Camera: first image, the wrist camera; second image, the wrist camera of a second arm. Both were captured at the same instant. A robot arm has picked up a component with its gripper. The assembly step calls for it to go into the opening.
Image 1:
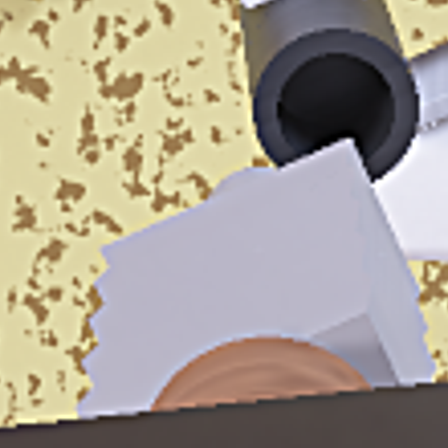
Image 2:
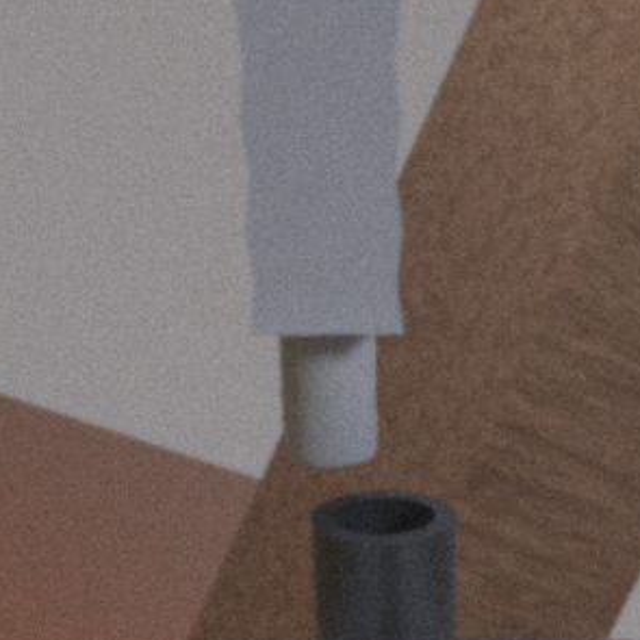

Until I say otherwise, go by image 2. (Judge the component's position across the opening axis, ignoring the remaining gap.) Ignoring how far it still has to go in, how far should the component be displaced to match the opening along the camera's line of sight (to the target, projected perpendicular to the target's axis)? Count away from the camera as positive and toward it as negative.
-7.5 mm
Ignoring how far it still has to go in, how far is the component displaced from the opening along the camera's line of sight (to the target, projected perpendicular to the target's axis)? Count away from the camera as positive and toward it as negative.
+7.5 mm
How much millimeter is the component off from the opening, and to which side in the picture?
4.1 mm to the left
